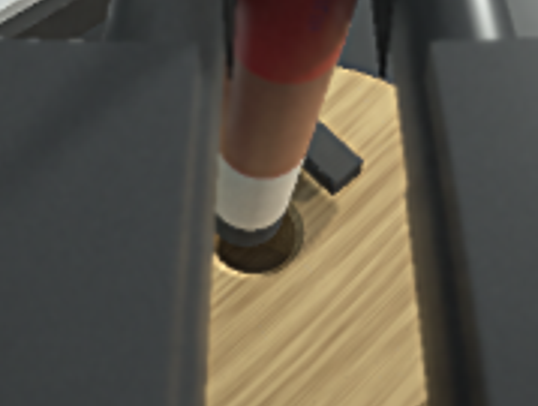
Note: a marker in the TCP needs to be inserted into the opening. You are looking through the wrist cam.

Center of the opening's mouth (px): (252, 231)
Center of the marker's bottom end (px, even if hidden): (244, 212)
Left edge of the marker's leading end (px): (211, 213)
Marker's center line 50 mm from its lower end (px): (266, 118)
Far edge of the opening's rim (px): (249, 193)
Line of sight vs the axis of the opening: 24°
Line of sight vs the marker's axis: 19°
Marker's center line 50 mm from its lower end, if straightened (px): (233, 91)
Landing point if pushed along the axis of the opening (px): (247, 237)
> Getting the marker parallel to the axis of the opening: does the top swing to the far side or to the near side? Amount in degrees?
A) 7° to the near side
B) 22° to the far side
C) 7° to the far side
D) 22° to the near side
C
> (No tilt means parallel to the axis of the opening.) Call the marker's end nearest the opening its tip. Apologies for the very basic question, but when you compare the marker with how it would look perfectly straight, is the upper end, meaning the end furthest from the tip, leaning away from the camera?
No
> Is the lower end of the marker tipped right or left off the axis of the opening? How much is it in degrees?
Left, 6°
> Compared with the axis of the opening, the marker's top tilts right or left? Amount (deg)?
Right, 6°
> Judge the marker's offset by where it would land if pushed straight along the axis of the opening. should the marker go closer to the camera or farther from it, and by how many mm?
farther from the camera, 1.6 mm
